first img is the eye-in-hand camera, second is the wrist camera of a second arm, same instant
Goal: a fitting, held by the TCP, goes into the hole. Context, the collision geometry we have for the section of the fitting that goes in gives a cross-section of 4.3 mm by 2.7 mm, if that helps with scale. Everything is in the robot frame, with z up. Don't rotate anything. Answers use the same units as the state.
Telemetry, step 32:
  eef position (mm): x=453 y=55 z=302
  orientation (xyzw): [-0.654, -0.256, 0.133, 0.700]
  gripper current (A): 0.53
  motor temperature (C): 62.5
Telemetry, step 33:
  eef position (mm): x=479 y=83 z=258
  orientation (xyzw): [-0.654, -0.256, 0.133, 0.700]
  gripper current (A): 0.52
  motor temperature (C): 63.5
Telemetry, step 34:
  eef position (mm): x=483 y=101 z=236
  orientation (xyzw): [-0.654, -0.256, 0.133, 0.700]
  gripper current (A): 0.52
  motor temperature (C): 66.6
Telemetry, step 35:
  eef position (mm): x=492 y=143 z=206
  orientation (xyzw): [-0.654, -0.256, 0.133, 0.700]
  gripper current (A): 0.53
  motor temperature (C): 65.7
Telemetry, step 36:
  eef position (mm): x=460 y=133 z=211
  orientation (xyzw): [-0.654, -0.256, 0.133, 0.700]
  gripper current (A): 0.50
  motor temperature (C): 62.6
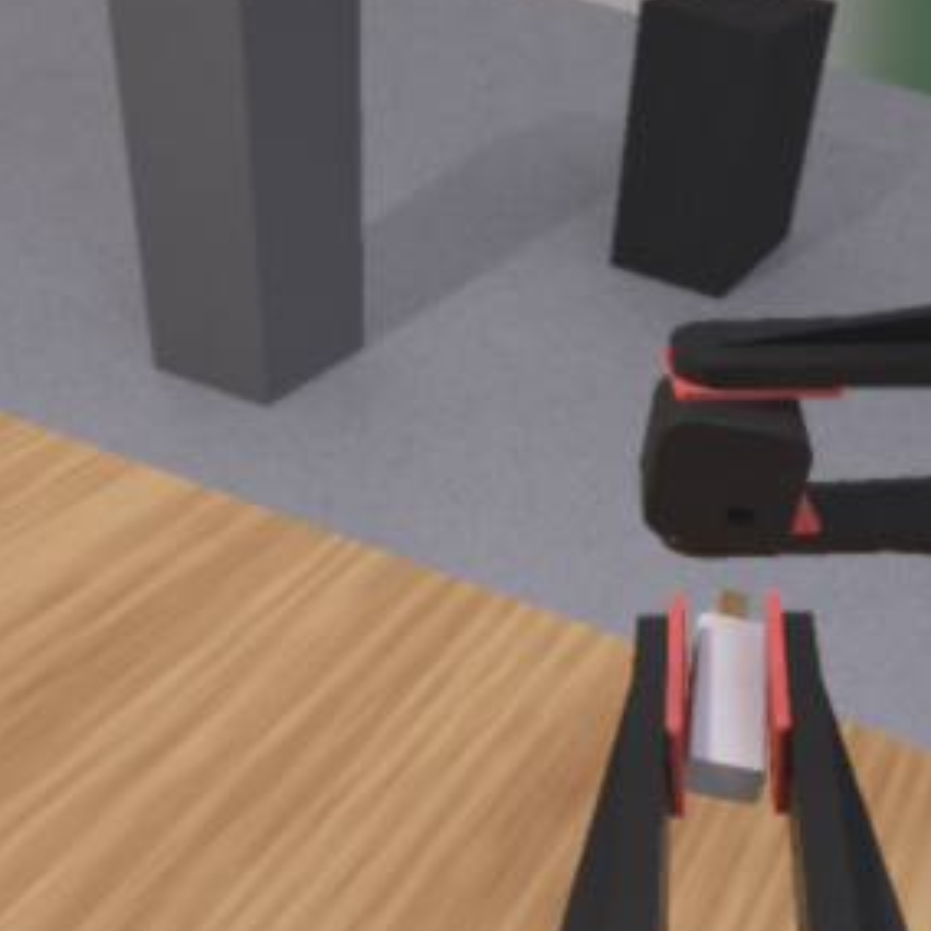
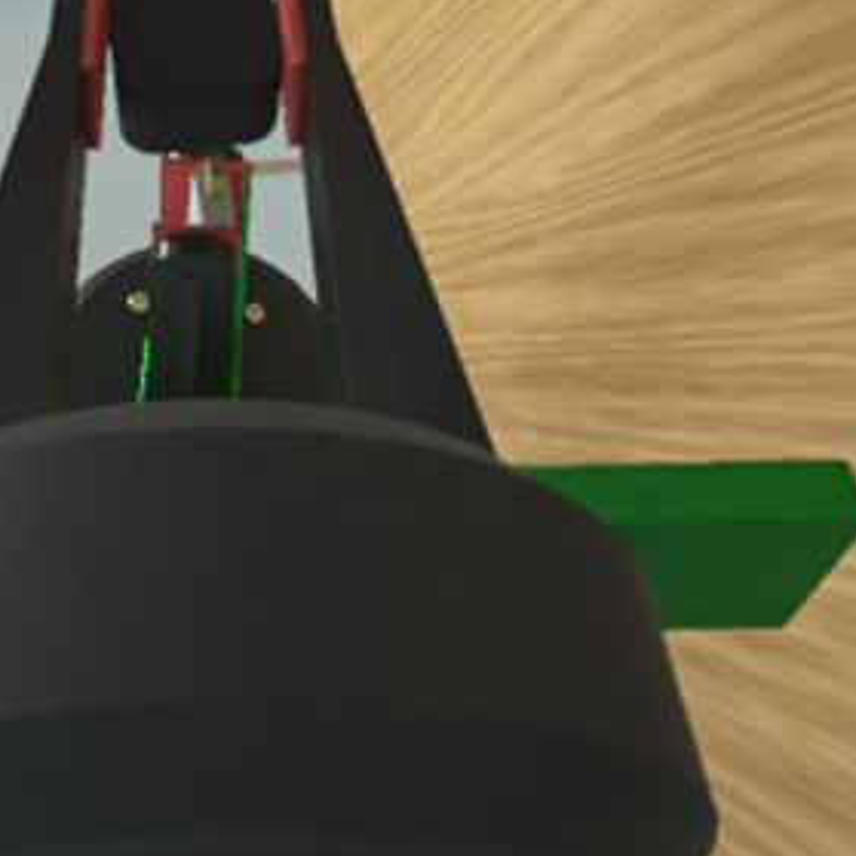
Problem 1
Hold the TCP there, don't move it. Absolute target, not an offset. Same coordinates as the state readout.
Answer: x=460 y=133 z=211
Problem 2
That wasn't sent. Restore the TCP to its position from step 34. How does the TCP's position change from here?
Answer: x=23 y=-32 z=25
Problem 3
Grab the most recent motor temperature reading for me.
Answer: 62.6 C
